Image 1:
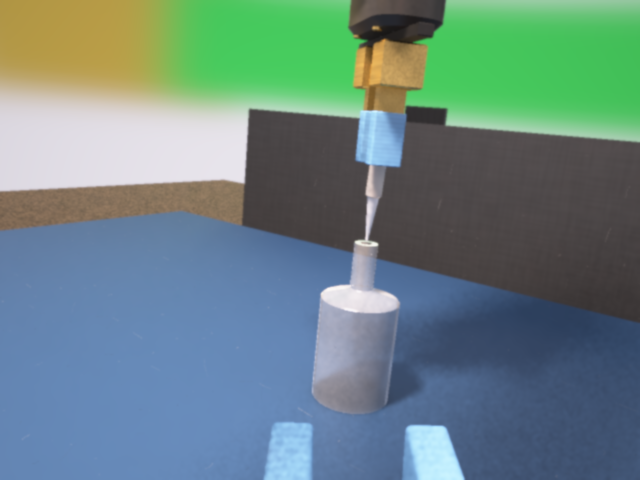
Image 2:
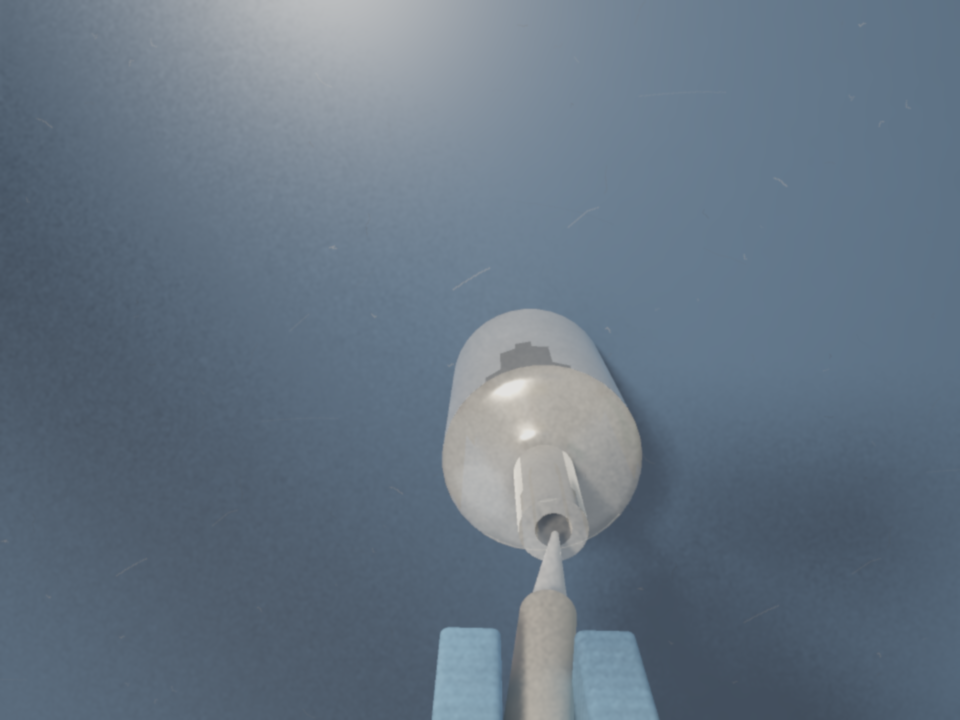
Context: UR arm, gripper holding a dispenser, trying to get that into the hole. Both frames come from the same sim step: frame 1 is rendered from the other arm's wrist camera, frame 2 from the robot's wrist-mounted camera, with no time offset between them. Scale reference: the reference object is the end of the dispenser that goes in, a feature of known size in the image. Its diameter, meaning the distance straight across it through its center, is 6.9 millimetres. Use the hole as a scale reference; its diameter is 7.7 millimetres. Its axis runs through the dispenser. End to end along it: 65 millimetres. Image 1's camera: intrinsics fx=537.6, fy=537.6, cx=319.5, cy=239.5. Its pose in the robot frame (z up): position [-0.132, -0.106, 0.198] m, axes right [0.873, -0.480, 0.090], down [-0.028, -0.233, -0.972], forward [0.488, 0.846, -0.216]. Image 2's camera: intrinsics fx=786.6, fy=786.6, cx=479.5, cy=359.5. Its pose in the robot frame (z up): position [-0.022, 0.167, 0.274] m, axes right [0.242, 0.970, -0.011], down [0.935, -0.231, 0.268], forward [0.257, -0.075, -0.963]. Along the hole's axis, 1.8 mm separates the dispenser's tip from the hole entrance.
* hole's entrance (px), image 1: (366, 243)
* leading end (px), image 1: (366, 240)
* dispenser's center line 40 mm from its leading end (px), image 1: (376, 177)
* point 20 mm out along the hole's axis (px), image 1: (370, 211)
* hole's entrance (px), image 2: (553, 530)
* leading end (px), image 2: (554, 534)
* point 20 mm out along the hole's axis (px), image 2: (562, 582)
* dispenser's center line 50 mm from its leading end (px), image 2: (540, 698)
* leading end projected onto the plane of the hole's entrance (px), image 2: (554, 529)
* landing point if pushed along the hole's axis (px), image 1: (366, 243)
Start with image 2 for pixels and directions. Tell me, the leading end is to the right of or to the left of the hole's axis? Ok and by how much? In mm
0 mm
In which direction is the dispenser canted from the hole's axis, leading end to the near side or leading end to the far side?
far side
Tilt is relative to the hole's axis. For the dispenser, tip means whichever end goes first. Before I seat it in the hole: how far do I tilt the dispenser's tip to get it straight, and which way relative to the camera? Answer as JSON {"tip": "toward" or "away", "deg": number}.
{"tip": "toward", "deg": 2}
